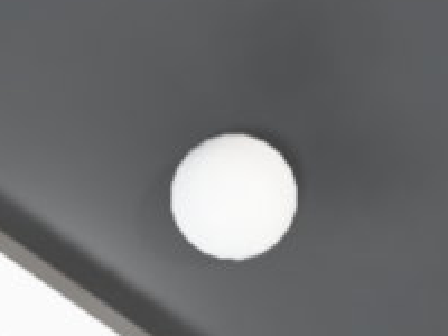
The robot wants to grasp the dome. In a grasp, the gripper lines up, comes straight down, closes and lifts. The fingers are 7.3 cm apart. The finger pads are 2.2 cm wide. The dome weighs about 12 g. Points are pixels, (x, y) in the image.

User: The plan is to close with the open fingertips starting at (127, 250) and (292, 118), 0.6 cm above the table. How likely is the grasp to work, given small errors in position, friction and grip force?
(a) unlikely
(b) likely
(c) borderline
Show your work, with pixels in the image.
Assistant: Way in: clear.
The fingers overlap it by 1.6 cm from their tips.
Width at the pads: 4.1 cm
Once gripped, the pads press on it about 15° from head-on.
Weight: about 12 g
Center of mass: (232, 200), 0.9 cm horizontally from the middle of where it's gripped
The pads can hold that.
Answer: b
